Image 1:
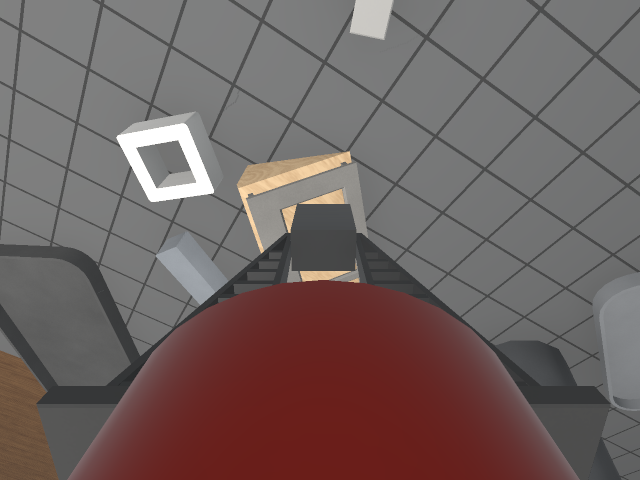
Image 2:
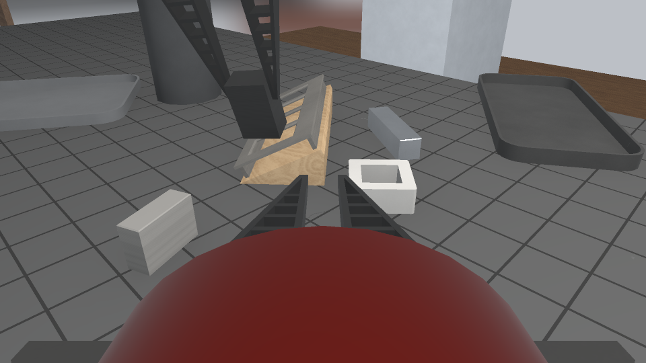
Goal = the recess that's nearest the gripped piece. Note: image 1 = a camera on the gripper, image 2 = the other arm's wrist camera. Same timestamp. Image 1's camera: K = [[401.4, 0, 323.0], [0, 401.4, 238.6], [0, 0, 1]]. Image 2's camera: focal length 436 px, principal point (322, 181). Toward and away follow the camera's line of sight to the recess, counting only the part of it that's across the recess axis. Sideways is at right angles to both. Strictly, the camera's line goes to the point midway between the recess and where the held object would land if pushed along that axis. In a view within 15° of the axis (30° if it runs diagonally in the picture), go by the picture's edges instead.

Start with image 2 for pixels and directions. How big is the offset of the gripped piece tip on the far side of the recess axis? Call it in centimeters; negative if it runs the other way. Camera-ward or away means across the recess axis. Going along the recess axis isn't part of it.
-0.31
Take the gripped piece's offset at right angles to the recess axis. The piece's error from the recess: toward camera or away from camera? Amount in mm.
Toward camera, 3.1 mm.
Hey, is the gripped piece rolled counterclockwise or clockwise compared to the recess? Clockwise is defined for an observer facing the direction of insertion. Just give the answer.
Clockwise
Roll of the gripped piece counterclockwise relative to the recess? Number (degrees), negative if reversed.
-14
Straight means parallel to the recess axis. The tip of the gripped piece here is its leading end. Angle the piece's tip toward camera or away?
toward
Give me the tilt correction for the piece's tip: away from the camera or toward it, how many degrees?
Toward the camera, 21°
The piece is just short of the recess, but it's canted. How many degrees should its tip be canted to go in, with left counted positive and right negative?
-10°
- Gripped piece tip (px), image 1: (323, 221)
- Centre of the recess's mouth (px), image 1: (317, 219)
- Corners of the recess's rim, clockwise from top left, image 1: (282, 210), (343, 189), (350, 228), (293, 249)
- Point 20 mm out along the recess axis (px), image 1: (329, 236)
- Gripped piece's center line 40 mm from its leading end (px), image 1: (323, 246)
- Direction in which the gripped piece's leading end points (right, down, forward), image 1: [0.00, -0.33, 0.94]
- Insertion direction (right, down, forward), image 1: [-0.33, -0.49, 0.80]
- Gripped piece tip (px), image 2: (265, 130)
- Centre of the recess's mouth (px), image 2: (273, 137)
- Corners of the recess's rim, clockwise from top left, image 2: (255, 140), (296, 122), (292, 135), (249, 154)
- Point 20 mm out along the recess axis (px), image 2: (260, 115)
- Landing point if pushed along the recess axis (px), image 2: (271, 140)
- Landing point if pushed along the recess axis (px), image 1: (318, 214)
